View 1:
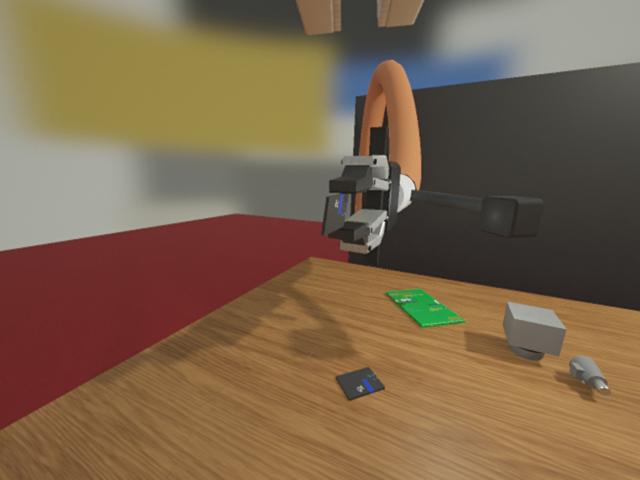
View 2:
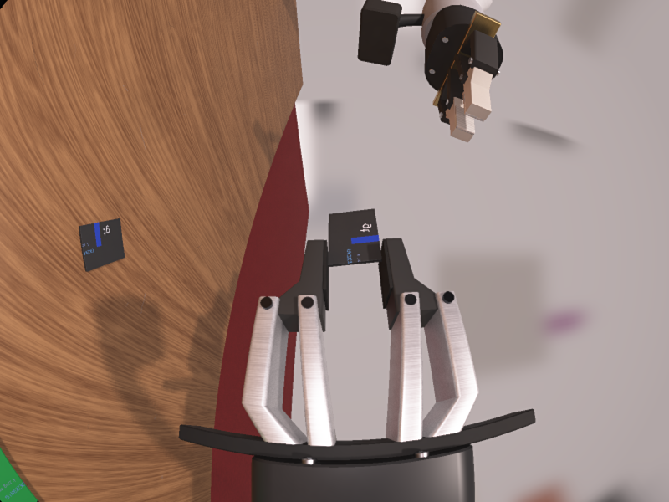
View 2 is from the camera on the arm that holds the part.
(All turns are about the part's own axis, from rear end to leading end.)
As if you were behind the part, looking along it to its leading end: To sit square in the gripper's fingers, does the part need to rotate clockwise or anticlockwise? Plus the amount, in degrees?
8 deg clockwise
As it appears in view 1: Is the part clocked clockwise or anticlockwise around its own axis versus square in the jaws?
Clockwise
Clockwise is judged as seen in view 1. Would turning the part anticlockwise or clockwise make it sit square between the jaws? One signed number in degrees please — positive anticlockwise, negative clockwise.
8
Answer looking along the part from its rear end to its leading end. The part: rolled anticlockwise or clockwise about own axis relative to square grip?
Anticlockwise
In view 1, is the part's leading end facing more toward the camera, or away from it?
Toward
